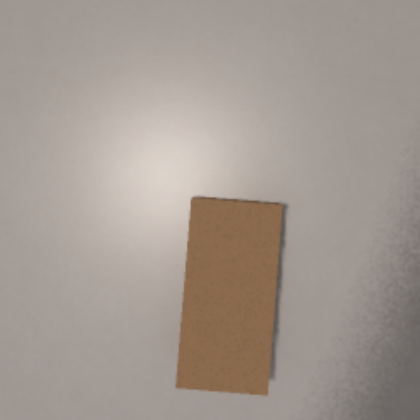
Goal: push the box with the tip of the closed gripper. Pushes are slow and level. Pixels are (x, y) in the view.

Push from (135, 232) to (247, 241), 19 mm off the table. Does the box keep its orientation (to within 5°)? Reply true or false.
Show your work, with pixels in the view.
In the view, it goes mostly right.
The center of mass is at (229, 290).
The push's line passes above the center of mass.
Pushing right, above the center of mass, turns it clockwise.
Answer: false
